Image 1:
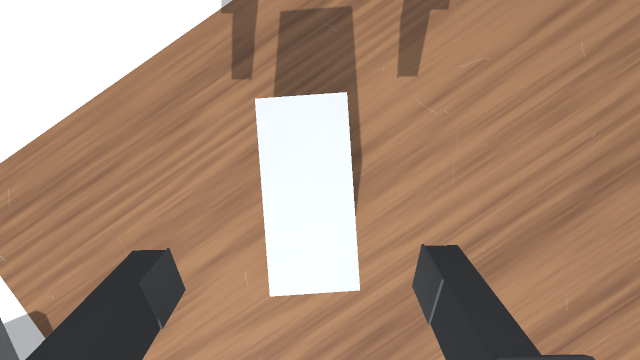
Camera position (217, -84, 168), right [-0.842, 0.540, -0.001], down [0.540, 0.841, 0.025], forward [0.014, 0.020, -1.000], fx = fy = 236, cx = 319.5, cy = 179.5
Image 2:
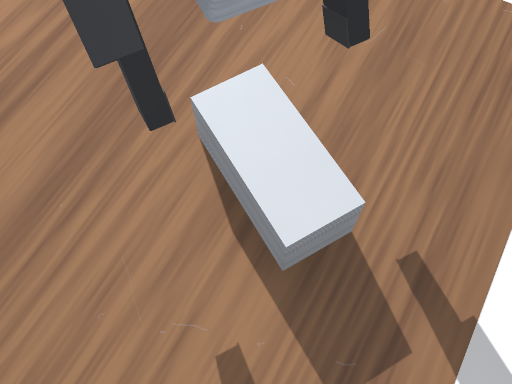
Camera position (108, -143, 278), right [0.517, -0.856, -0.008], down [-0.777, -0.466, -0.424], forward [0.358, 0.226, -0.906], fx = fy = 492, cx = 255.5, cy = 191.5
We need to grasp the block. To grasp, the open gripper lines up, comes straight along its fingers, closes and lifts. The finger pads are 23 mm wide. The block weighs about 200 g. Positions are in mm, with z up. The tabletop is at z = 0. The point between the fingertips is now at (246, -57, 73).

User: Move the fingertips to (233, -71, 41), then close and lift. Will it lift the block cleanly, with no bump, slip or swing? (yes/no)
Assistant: yes
